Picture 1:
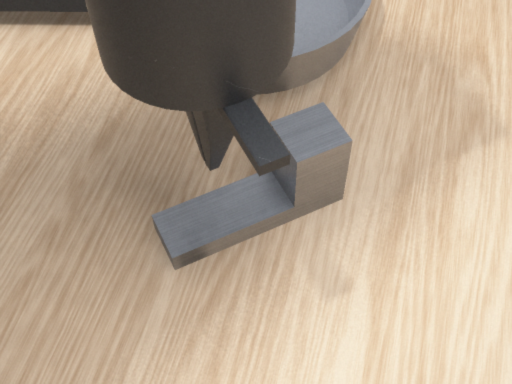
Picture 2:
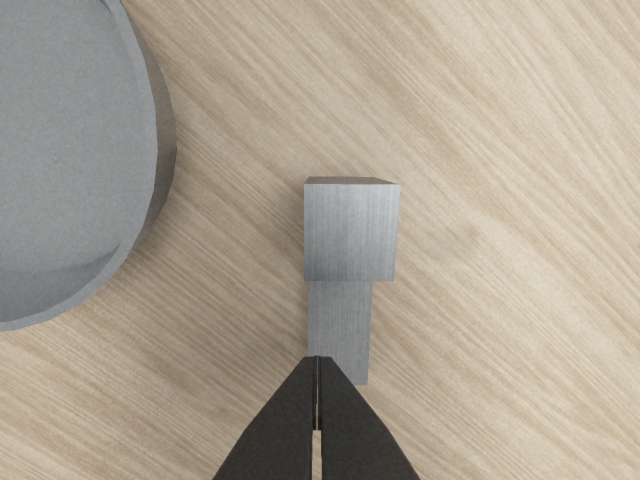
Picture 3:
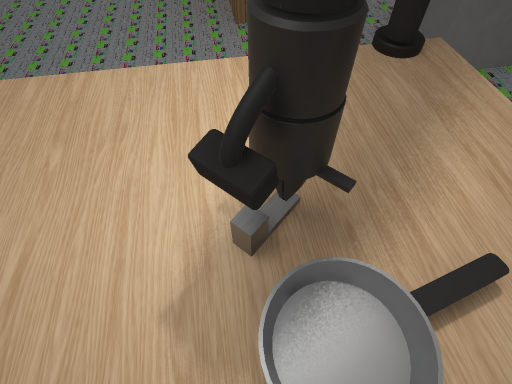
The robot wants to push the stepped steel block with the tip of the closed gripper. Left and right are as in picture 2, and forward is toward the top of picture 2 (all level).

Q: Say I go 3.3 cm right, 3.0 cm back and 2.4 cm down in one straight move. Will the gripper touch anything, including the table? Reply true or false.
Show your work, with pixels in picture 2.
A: Path of the gripper's tip: (317, 361) to (393, 388)
Height above the table: 3.8 cm to 1.4 cm
Nothing is in the way.
Answer: false
